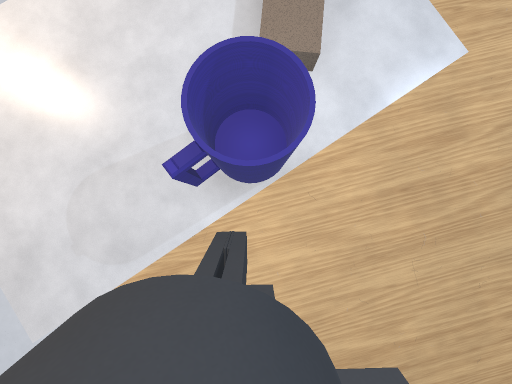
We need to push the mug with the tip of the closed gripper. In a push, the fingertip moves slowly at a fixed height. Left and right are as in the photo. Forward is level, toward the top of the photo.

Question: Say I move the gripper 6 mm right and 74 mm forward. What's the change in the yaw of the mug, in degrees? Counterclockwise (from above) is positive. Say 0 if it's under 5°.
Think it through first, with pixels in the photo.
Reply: The push goes from (232, 246) to (241, 141).
In the photo, it goes mostly up.
The center of mass is at (244, 135). Projected to the push's height, it's at (242, 120).
The push's line passes through the center of mass.
Pushing up, through the center of mass, slides it with almost no turn.
Answer: 0

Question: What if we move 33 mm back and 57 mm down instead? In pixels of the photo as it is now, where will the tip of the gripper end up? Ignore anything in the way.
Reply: (238, 270)

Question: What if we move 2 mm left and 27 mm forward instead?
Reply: (230, 207)

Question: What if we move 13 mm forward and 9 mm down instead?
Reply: (233, 226)

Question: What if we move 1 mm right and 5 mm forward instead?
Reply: (233, 240)

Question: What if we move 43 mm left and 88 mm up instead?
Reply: (16, 322)

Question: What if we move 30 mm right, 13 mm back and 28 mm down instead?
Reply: (272, 255)
